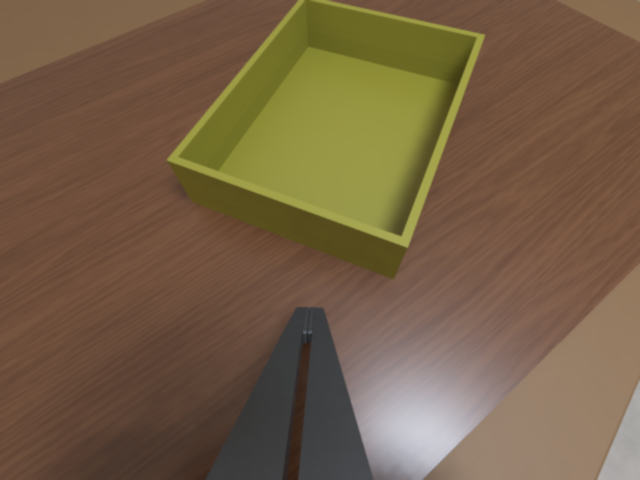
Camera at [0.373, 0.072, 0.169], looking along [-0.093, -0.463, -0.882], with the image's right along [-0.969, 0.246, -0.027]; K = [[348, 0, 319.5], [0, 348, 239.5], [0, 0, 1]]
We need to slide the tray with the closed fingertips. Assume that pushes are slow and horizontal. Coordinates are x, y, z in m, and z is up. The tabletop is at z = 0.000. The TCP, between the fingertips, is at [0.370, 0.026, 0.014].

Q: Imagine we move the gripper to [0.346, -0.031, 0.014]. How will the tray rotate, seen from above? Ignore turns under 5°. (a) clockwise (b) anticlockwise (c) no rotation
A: c
